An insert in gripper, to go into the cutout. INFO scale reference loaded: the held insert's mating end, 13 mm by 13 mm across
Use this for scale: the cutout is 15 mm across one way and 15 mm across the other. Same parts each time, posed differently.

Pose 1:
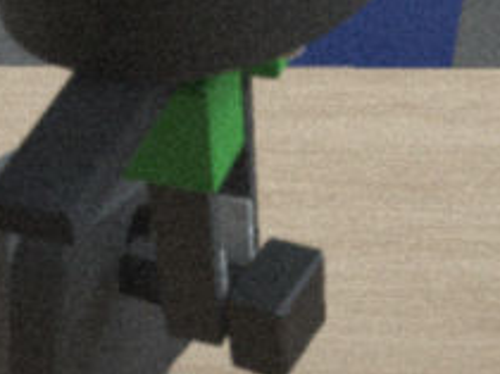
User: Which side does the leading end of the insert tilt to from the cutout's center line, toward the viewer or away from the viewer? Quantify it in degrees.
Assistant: 7° away

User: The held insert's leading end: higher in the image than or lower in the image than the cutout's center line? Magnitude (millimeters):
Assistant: 6.8 mm lower

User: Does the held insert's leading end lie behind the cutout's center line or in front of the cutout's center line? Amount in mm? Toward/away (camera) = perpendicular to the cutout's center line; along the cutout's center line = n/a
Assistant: 11.5 mm in front

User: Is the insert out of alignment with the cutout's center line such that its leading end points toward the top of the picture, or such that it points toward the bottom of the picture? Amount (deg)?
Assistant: 4° up

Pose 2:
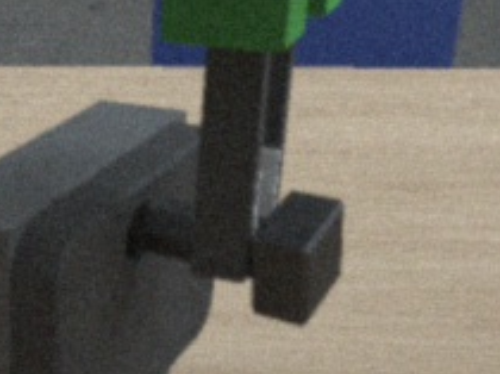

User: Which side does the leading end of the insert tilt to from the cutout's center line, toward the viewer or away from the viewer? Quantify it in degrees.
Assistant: 6° away

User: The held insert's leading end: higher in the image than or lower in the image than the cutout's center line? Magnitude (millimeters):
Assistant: 3.3 mm higher

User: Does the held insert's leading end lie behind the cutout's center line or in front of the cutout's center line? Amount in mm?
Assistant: 0.1 mm behind

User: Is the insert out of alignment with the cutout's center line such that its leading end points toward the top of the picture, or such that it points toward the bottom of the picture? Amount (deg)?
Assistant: 2° up

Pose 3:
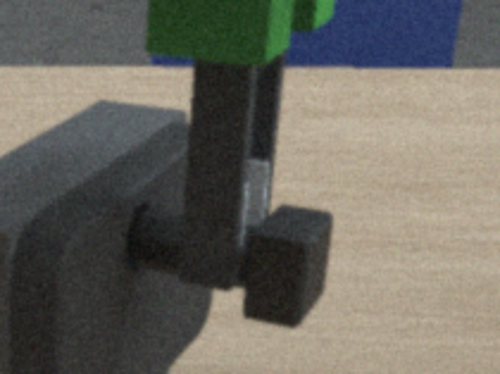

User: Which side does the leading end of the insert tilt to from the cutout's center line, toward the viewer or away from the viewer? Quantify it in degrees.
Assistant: 0°

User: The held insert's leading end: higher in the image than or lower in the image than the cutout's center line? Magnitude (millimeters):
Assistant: 0.0 mm

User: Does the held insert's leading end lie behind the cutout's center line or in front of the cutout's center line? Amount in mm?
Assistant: 0.0 mm

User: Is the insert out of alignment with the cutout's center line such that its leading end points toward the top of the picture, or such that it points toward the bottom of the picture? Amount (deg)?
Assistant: 0°

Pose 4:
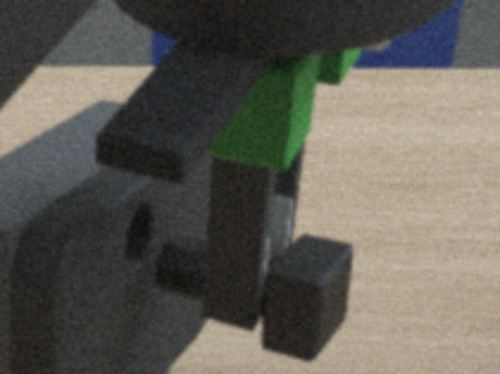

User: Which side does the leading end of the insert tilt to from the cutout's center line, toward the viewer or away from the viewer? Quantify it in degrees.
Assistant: 4° away

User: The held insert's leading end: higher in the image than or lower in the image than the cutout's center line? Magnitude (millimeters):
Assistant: 4.6 mm lower

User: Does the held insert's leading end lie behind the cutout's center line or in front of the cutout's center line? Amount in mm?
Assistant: 8.8 mm behind

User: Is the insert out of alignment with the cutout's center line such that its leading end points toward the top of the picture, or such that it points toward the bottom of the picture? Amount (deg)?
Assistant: 2° up

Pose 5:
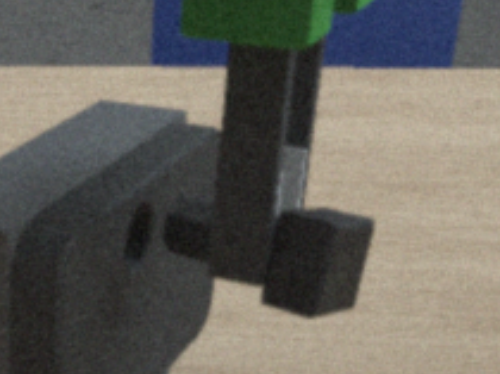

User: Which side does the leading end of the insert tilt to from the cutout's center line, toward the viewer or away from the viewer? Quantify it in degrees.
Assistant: 11° away

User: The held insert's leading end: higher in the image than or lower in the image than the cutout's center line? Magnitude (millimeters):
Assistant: 4.7 mm higher

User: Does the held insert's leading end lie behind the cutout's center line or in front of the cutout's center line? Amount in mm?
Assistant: 1.4 mm in front

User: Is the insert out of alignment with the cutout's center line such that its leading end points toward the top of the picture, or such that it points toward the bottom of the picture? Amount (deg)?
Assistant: 5° up

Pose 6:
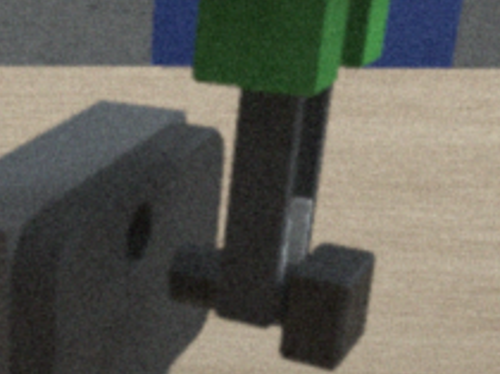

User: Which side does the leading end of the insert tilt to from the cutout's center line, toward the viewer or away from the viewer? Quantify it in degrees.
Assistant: 3° away

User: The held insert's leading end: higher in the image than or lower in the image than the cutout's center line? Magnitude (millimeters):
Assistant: 6.0 mm lower

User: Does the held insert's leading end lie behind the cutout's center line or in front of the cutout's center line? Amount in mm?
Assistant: 0.9 mm behind

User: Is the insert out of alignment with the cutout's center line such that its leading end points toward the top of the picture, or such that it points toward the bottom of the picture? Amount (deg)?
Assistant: 1° up
